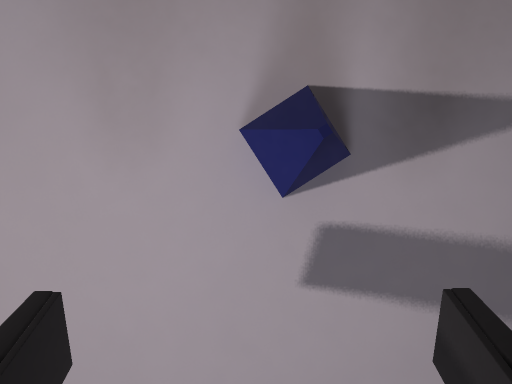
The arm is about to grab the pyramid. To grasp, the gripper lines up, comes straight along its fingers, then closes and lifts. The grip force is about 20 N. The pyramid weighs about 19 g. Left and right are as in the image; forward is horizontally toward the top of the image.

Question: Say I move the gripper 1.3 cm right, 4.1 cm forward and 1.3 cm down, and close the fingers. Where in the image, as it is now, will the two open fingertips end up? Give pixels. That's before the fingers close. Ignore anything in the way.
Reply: (131, 156) and (471, 155)

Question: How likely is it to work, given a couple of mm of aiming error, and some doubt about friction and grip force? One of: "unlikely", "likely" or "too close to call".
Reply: likely

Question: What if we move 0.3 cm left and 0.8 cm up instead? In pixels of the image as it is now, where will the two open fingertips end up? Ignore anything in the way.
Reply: (41, 341) and (438, 338)

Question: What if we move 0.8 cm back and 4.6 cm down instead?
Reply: (121, 302) and (383, 300)

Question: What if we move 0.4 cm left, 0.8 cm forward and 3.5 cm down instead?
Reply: (97, 261) and (380, 259)
